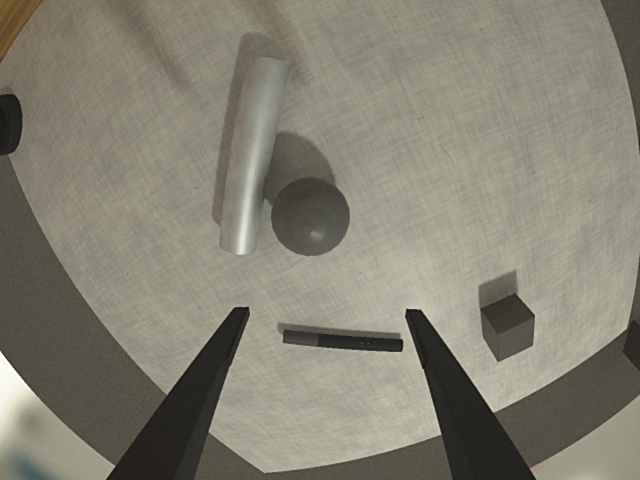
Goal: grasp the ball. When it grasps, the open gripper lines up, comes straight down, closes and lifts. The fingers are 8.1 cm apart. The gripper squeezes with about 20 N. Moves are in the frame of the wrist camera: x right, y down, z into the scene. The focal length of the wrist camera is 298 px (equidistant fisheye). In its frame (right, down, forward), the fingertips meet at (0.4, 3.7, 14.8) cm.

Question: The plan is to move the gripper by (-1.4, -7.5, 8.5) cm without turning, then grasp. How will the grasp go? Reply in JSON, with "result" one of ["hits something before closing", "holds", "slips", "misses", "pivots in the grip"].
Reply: {"result": "slips"}

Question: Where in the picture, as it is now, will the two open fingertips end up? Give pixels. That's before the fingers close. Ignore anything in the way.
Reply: (256, 192) and (357, 192)

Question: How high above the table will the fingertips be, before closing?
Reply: 4.0 cm

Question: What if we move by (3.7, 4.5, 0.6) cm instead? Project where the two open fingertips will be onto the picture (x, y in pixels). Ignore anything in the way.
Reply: (320, 383) and (455, 377)

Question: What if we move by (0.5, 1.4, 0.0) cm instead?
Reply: (260, 335) and (413, 336)

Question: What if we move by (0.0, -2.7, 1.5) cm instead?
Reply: (254, 258) and (399, 259)

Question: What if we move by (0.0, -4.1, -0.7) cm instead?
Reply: (245, 230) and (411, 232)

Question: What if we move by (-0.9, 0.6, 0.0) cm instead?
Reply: (233, 320) and (388, 324)

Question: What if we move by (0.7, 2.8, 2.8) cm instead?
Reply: (272, 343) and (400, 344)

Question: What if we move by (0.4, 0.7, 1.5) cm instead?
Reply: (263, 316) and (404, 318)

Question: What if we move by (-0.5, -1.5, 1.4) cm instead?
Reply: (246, 278) and (391, 280)
